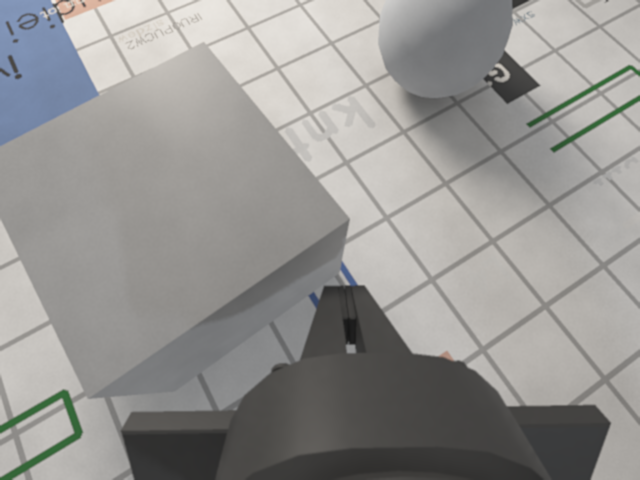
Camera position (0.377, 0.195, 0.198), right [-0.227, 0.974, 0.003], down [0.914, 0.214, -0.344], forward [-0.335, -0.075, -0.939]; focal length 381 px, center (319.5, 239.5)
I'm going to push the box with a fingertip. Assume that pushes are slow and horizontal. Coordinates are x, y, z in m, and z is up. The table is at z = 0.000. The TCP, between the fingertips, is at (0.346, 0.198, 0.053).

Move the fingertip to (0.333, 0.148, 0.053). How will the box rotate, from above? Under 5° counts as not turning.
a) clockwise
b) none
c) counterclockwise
b

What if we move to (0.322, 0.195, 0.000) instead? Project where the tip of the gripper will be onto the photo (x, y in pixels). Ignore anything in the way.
(342, 272)

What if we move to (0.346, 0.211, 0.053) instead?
(378, 305)

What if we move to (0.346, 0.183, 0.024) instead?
(307, 302)

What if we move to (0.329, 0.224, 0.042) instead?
(411, 279)

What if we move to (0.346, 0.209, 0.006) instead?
(359, 321)

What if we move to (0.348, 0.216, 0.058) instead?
(391, 312)

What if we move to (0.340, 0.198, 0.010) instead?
(341, 303)

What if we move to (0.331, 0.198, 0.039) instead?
(348, 271)
